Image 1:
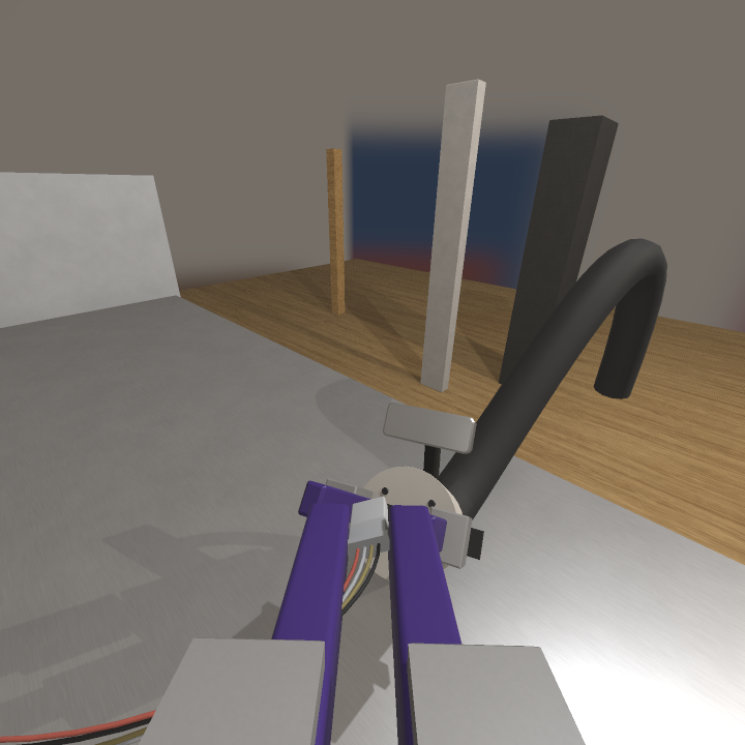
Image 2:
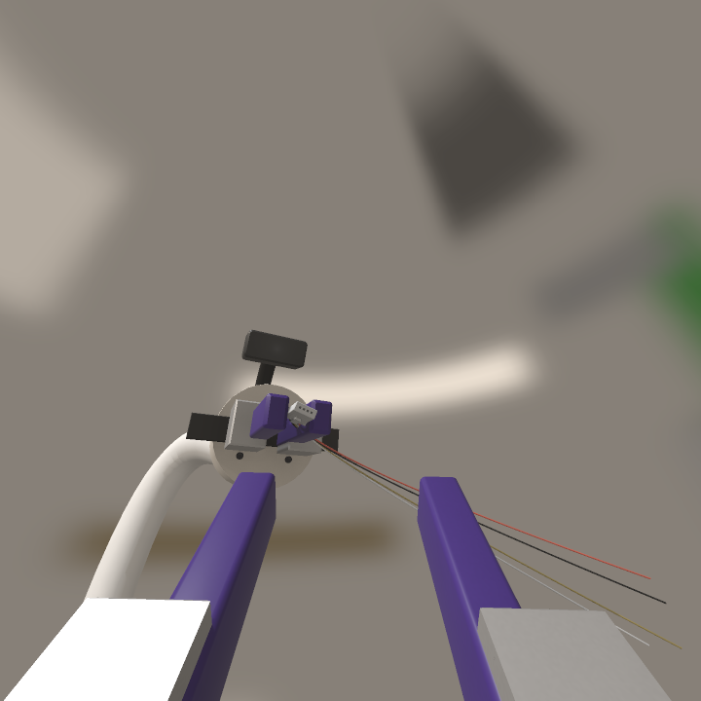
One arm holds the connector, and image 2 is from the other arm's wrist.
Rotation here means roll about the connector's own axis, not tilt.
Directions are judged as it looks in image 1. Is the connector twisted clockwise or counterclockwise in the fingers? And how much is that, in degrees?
18 degrees counterclockwise
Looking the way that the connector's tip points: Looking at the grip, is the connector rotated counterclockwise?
Yes
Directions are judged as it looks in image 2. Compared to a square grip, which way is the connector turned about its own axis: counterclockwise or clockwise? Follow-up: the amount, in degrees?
18 degrees clockwise
